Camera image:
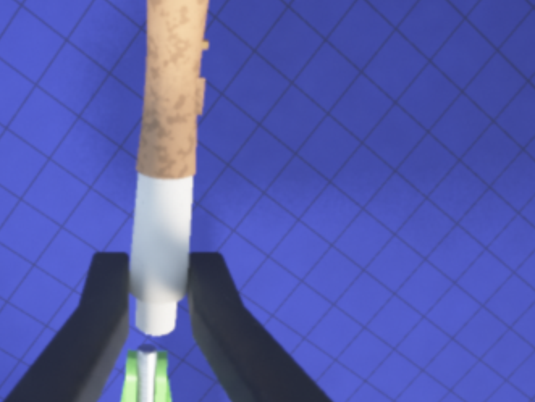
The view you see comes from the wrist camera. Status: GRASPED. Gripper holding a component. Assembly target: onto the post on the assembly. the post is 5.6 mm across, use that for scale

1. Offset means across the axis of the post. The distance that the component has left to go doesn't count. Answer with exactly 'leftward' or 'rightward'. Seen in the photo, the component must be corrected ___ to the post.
leftward

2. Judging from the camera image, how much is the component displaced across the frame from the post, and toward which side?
2 mm toward the right

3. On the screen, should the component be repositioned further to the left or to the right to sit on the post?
It should be repositioned further to the left.

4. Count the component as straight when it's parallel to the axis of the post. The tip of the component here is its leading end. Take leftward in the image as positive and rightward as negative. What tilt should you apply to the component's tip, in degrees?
-2°

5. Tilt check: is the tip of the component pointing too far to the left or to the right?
left

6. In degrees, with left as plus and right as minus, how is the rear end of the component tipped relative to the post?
-2°

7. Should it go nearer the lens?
No

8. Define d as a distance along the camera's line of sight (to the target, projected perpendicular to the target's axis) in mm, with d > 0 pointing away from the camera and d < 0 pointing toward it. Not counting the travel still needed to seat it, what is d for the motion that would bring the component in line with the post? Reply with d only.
4
